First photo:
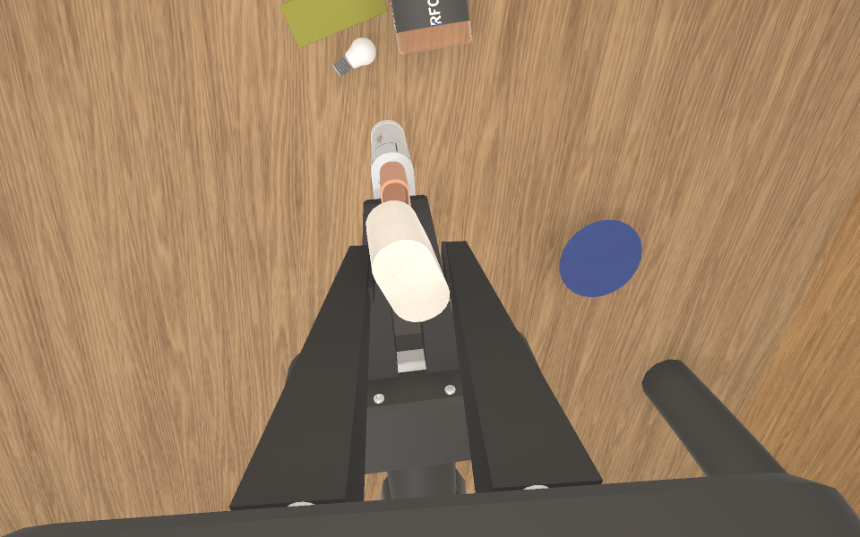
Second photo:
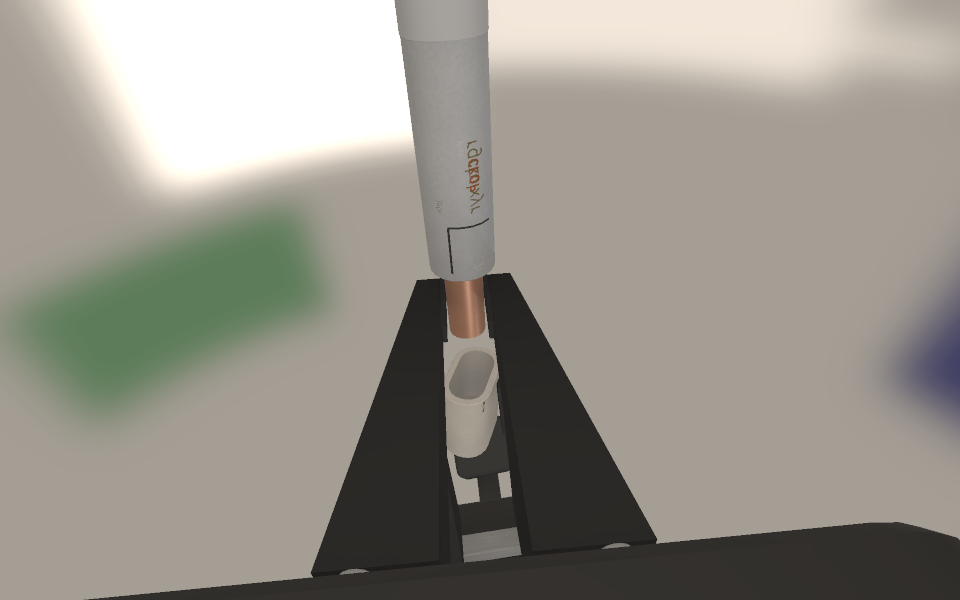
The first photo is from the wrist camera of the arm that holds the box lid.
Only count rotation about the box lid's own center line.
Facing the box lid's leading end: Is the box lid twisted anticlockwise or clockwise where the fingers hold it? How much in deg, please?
clockwise, 23°
